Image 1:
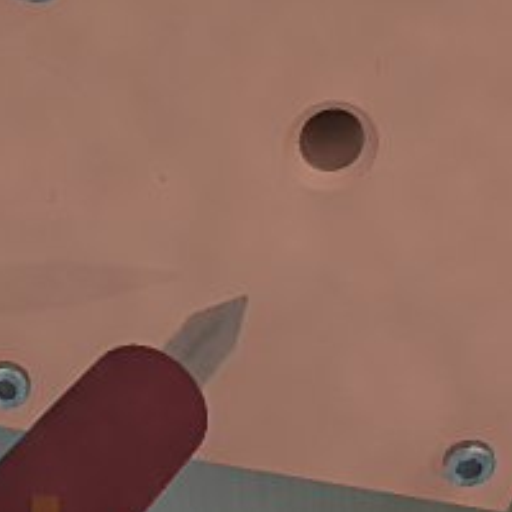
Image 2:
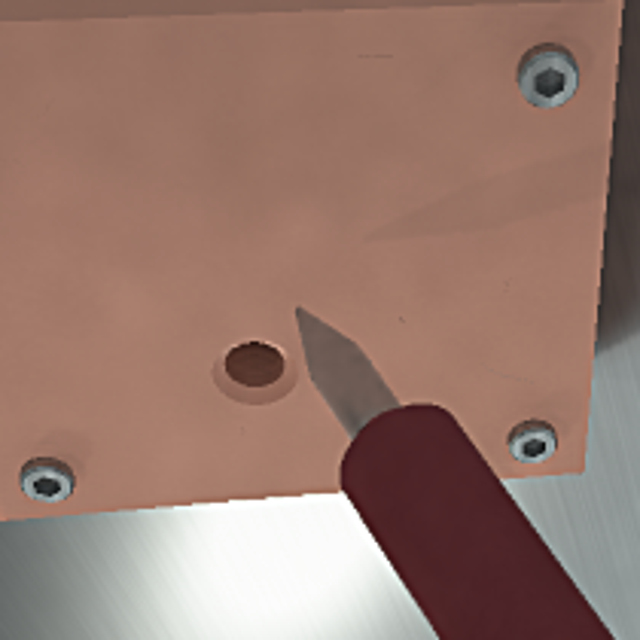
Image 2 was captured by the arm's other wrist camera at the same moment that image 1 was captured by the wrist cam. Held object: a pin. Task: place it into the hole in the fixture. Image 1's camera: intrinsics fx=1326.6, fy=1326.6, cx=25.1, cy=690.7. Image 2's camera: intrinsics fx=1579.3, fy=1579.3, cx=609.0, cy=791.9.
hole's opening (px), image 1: x=331, y=146
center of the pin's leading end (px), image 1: x=244, y=298
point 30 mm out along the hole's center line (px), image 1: x=319, y=356
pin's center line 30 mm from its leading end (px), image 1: x=73, y=486
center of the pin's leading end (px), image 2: x=298, y=310
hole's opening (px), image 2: x=255, y=373
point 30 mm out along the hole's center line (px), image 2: x=279, y=638
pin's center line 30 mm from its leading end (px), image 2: x=472, y=561
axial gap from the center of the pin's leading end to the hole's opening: 5.5 mm
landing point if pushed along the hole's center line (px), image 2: x=293, y=265
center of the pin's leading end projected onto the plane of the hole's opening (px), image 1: x=249, y=264

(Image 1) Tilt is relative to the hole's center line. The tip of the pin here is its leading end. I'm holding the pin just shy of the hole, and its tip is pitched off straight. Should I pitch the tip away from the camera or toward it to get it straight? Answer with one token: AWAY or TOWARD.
TOWARD

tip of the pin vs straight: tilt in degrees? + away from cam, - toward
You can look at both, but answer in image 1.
+3°

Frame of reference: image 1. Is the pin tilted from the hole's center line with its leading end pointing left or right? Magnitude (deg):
right, 20 degrees

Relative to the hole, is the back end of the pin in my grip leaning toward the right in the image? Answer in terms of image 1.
No

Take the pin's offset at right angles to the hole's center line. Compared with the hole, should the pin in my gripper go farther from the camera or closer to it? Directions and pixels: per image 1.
It should go closer to the camera.

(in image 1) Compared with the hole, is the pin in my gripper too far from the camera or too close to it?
It's too far from the camera.

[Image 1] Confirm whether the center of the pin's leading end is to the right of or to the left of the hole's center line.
left

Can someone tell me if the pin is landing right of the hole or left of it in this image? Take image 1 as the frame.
It's landing left of it.

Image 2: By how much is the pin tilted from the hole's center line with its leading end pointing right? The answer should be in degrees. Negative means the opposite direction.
-20
